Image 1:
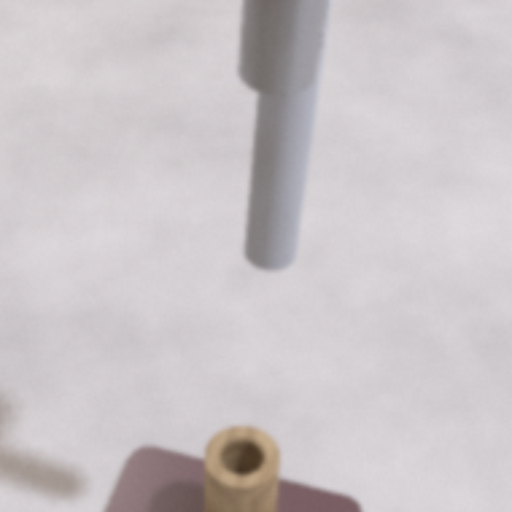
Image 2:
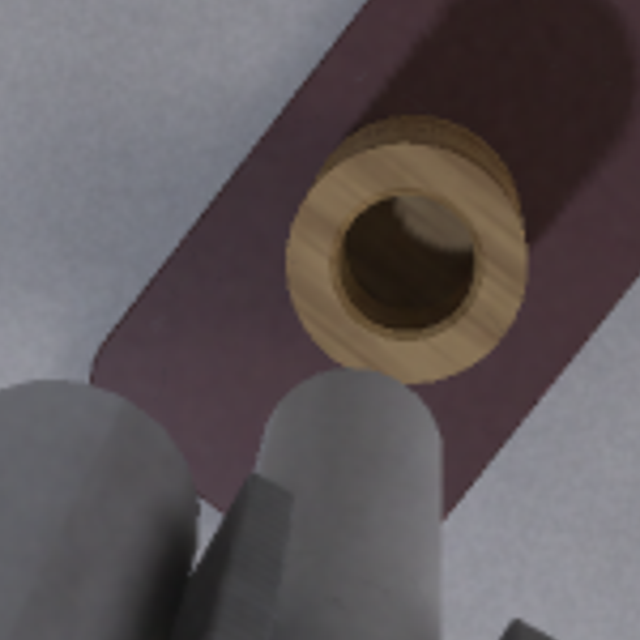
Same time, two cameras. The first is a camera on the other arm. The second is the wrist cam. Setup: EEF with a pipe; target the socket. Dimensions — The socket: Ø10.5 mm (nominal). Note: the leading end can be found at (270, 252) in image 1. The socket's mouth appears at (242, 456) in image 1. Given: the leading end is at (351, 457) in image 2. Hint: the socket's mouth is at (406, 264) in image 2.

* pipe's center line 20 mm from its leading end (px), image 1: (280, 166)
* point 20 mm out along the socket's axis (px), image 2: (401, 296)
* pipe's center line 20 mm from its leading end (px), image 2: (340, 544)
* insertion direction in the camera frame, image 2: [0.03, -0.14, 0.99]
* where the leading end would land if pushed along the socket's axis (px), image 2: (383, 304)
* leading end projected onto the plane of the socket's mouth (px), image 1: (257, 457)
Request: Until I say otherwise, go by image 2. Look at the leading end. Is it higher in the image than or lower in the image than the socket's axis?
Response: lower
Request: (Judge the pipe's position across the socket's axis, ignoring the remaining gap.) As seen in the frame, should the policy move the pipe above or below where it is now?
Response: Above
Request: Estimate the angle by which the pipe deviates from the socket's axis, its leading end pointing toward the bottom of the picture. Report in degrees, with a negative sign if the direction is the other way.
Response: -3
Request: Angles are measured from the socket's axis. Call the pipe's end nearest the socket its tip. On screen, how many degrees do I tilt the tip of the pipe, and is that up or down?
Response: 3°, down
